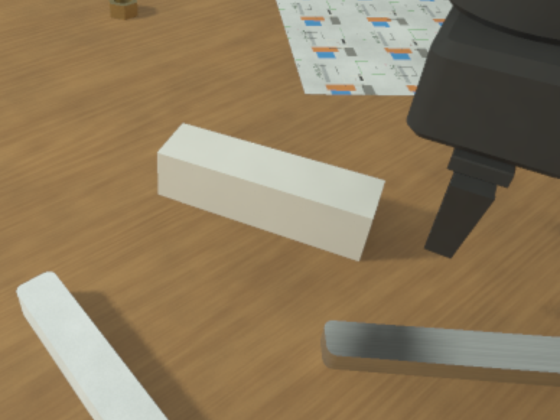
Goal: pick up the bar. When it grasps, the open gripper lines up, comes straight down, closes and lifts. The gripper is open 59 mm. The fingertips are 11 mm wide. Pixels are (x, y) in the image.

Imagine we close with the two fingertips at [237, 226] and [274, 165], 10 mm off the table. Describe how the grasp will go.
It's held firmly, and lifts cleanly.
